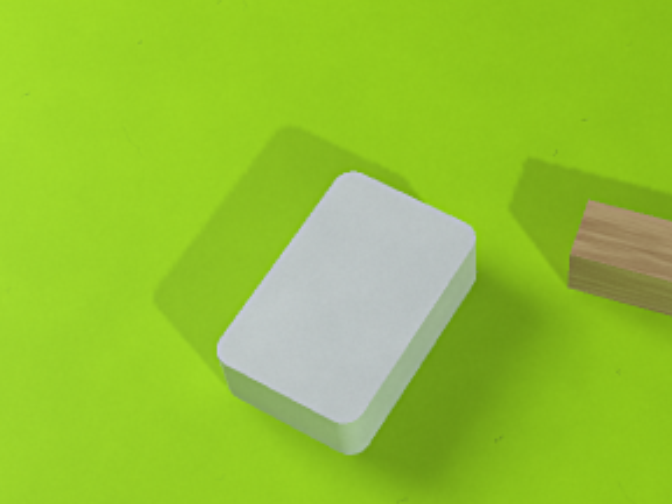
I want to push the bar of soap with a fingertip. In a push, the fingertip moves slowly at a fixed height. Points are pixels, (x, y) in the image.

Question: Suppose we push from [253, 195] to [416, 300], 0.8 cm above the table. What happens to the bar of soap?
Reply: It slides, and turns clockwise by about 50° (seen from above).

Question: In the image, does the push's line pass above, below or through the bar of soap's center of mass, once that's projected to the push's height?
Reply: Above it

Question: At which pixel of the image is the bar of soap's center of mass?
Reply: [351, 309]

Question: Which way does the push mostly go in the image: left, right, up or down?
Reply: right
